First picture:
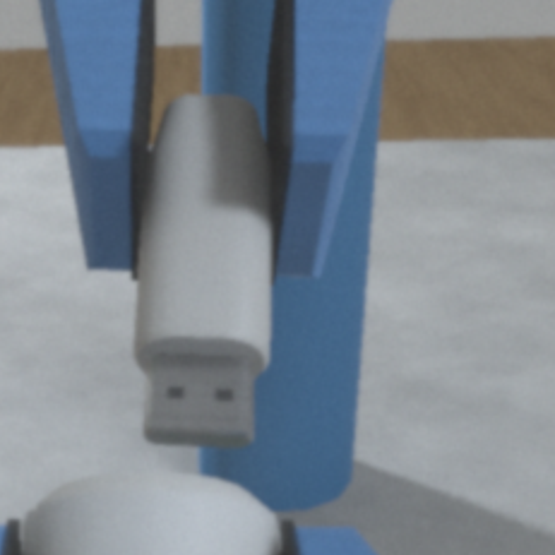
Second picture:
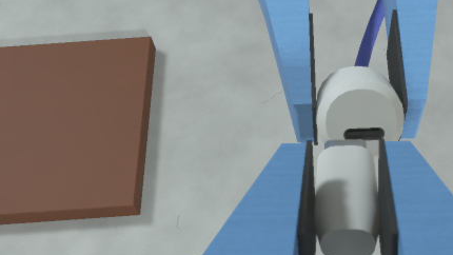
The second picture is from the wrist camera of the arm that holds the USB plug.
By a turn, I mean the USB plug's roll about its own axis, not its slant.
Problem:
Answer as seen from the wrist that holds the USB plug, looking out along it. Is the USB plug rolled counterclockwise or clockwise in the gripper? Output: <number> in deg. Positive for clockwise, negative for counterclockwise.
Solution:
0.0
